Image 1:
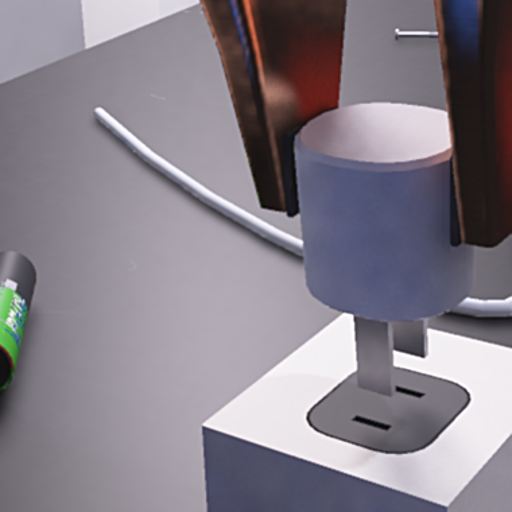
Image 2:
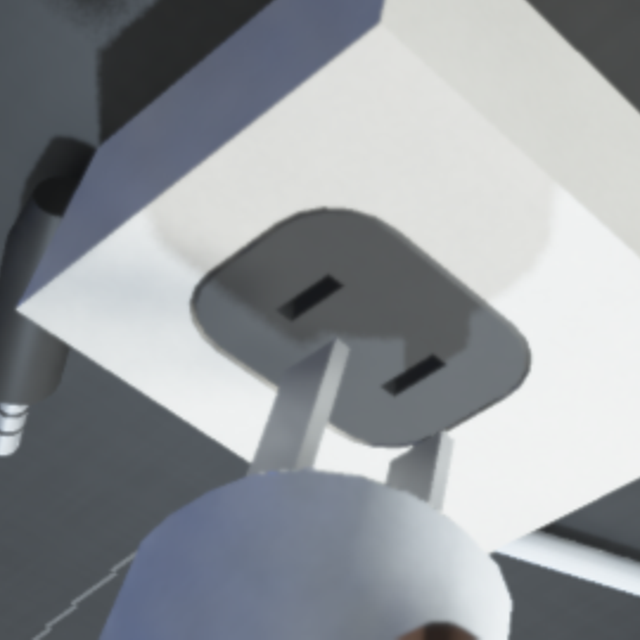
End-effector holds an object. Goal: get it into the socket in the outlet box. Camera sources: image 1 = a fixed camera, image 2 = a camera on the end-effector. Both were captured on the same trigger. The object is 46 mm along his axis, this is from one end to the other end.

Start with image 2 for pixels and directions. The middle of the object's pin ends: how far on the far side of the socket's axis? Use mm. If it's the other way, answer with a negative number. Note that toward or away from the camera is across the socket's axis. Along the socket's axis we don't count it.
1.2

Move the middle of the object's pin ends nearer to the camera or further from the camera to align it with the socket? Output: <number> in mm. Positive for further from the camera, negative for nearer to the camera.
-1.2

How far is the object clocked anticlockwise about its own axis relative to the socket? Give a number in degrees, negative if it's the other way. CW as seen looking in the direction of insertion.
0.0

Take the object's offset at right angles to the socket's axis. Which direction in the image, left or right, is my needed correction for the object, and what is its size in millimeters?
Left, 1.6 mm

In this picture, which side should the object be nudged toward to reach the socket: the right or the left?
It should be nudged toward the left.

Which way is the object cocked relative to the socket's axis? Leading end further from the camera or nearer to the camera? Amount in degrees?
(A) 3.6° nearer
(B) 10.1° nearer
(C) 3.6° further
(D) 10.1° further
C

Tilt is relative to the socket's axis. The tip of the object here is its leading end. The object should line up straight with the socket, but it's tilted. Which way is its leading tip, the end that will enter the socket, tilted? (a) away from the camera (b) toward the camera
a

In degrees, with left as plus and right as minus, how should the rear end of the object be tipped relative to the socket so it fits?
-5.0°

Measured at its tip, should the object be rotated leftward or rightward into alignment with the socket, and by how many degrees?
Leftward, 5.0°
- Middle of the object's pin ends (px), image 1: (393, 372)
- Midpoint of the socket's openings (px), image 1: (388, 406)
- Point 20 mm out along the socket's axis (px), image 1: (388, 302)
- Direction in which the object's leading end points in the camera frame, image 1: [0.15, 0.90, 0.41]
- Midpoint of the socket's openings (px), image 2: (362, 337)
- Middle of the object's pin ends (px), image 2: (371, 402)
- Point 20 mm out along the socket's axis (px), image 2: (328, 546)
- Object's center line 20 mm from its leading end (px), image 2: (313, 621)
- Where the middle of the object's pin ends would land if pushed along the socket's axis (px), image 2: (379, 349)
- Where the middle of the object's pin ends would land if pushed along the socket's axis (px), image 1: (393, 401)
